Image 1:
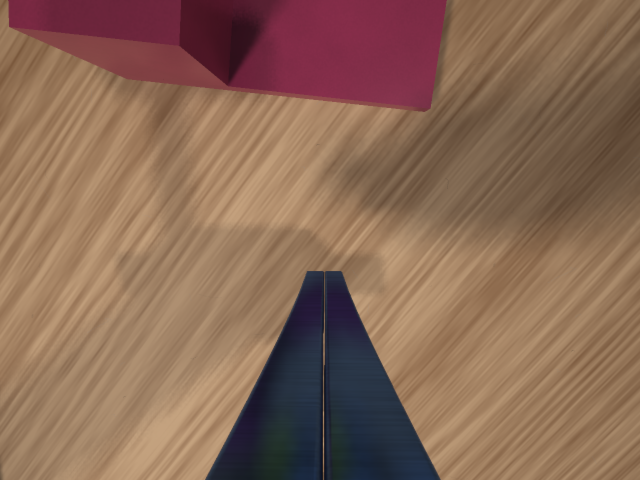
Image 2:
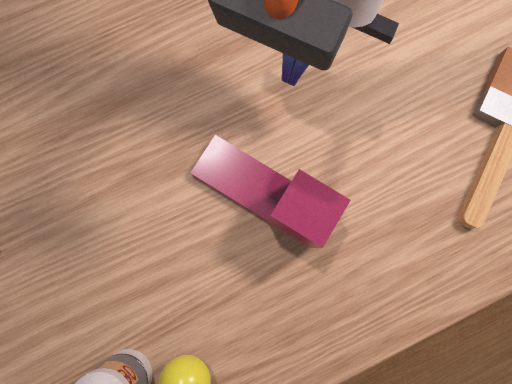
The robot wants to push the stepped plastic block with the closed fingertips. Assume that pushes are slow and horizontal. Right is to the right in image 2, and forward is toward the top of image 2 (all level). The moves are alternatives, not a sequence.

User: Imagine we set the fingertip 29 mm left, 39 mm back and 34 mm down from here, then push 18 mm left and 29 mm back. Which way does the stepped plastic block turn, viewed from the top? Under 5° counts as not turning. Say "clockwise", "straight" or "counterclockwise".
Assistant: counterclockwise

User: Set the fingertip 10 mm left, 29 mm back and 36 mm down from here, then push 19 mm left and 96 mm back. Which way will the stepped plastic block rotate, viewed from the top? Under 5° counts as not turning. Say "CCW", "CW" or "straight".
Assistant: CCW

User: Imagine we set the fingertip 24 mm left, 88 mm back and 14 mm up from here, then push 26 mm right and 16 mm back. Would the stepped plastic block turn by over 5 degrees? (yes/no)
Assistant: no
